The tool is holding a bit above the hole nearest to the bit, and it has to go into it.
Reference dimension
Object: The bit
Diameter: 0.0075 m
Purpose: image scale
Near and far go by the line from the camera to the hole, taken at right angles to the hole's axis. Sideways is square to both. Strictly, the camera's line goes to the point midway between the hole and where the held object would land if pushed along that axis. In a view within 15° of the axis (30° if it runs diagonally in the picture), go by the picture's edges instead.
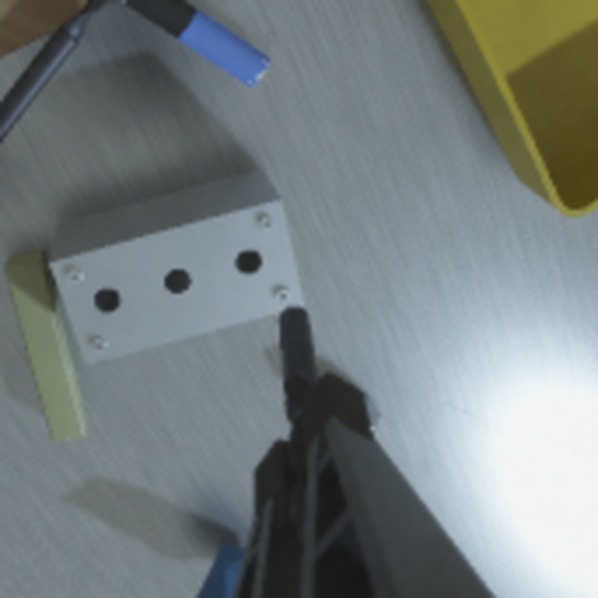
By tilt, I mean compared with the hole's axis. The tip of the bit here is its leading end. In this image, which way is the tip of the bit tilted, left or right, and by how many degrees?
Right, 6.3 degrees

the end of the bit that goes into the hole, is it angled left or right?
right

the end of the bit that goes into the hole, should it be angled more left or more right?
left

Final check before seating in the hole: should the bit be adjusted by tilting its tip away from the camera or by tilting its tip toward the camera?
It should be adjusted by tilting its tip 9.7° toward the camera.

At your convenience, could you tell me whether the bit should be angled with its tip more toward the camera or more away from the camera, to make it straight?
Toward

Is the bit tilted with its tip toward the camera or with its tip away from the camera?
It's tilted 9.7° with its tip away from the camera.

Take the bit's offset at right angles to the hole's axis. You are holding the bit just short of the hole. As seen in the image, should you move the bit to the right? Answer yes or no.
No

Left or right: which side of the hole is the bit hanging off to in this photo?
right

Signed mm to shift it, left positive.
5 mm
